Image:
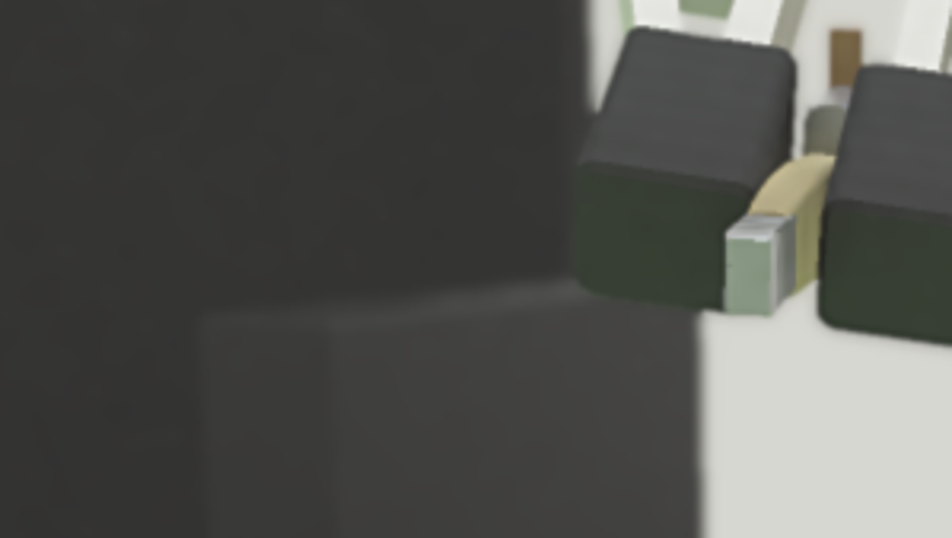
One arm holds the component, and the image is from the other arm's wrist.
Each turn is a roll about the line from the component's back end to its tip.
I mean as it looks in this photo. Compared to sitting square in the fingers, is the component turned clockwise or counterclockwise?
counterclockwise
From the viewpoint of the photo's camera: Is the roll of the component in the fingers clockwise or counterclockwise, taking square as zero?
counterclockwise
